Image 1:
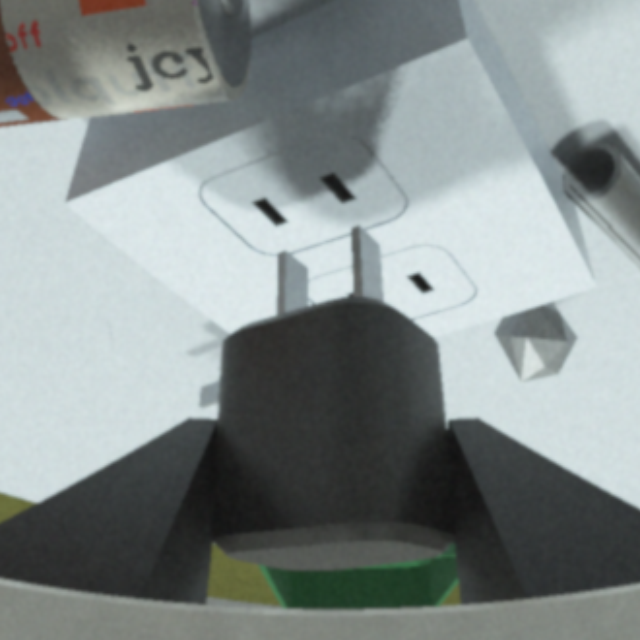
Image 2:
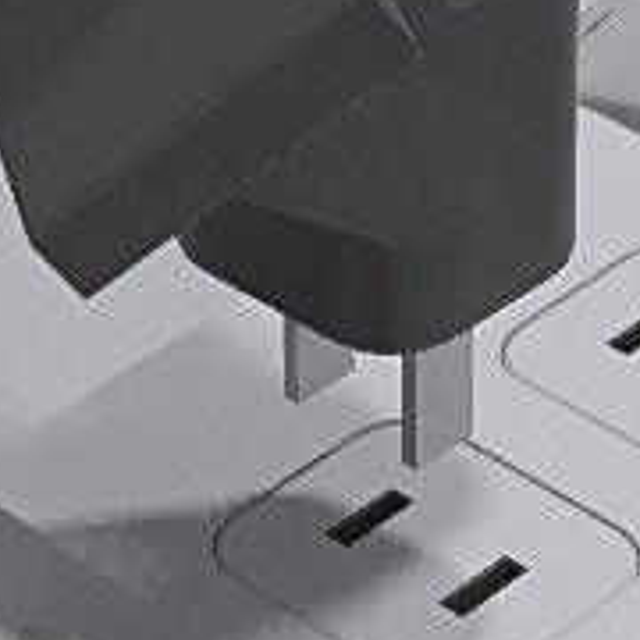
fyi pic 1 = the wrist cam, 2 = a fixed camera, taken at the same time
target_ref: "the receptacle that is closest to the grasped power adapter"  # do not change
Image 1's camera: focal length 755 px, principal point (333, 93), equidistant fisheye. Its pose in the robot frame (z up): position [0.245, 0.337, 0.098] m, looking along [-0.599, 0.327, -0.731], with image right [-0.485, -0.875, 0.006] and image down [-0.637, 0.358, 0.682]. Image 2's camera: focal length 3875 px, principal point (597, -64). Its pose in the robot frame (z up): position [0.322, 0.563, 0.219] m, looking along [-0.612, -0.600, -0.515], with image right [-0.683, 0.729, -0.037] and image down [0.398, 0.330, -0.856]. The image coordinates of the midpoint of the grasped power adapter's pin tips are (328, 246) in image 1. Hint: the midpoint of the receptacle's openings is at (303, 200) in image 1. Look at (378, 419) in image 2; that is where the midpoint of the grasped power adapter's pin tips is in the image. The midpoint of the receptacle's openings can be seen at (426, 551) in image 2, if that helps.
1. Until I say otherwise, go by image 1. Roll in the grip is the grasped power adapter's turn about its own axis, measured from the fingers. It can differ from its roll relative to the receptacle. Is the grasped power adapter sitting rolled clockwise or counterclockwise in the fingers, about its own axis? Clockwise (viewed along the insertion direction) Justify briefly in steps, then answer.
Across its tip, its midline runs from (289, 259) to (370, 232)
Square in the fingers, that would run from (281, 247) to (375, 245)
So it's rolled about 31° counterclockwise
Final answer: Counterclockwise
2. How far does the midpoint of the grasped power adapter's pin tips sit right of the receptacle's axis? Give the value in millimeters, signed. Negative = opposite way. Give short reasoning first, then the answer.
Tip at (328, 246), receptacle at (303, 200)
Gap along the axis ≈ 10.6 mm
Pushed straight in, it lands at (328, 192)
Its miss has a component of 24.8 px right
Scale that way ≈ 6.23 px/mm
Offset = 24.8 / 6.23 = 4.0 mm
Final answer: 4.0
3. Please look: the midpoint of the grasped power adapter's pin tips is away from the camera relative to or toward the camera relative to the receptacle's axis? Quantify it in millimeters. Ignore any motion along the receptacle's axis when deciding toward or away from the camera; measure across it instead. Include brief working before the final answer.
Image 1: tip at (328, 246), receptacle at (303, 200)
Image 2: tip at (378, 419), receptacle at (426, 551)
Let g be the gap along the axis, d the offset away from image 1's camera, and s the offset to the right in image 1
s ≈ 4.0 mm
In image 1 it looks 6.9 mm out along the axis: 0.78 g + 0.63 d - 0.01 s = 6.9
In image 2 it looks -2.9 mm across the axis (right is positive): 0.98 d - 0.2 s = -2.9
Solving: g = 10.6 mm, d = -2.1 mm
Final answer: Toward, 2.1 mm
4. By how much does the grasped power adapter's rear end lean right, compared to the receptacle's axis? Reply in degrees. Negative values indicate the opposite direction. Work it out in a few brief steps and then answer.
Tip at (328, 246)
30 mm back along its center line: (333, 438)
If it were straight, that would be at (329, 433)
The difference has a component of 4.1 px right
At about 7.74 px/mm, that's 4.1 / 7.74 = 0.5 mm
Its rear end leans asin(0.5 / 30) = 1° that way, so its tip points left
Final answer: 1
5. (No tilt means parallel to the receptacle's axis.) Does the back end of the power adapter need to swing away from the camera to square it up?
No
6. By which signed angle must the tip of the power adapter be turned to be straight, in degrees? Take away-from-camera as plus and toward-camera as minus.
+3°
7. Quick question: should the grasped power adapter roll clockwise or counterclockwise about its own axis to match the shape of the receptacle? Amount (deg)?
Clockwise, 2 degrees
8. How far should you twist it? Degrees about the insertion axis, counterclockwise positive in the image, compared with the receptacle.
-2
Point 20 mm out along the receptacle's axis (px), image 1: (301, 307)
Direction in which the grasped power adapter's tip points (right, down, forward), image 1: [-0.02, -0.73, 0.69]
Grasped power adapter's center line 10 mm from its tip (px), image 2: (376, 313)
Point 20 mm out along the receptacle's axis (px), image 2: (410, 346)
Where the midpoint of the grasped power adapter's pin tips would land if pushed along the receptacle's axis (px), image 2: (387, 526)
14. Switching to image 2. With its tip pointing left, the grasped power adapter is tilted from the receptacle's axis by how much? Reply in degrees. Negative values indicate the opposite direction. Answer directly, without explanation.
3
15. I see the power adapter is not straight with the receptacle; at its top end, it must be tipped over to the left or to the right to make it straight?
It must be tipped to the left.
